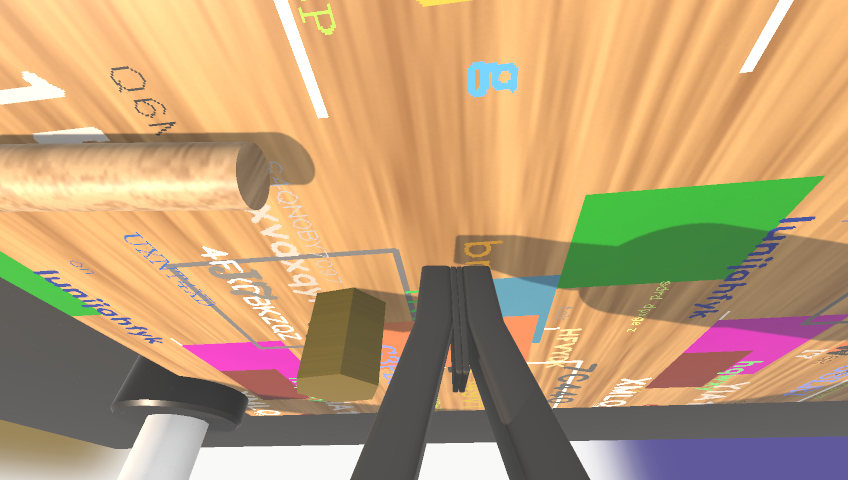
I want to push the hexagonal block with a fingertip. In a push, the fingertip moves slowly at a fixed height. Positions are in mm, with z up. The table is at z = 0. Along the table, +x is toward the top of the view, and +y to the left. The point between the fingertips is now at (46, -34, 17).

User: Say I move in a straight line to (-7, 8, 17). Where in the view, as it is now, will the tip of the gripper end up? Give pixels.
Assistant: (360, 342)

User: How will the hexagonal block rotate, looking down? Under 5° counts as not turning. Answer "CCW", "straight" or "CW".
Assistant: CW

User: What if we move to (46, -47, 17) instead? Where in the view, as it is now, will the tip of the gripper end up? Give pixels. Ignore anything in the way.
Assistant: (489, 280)
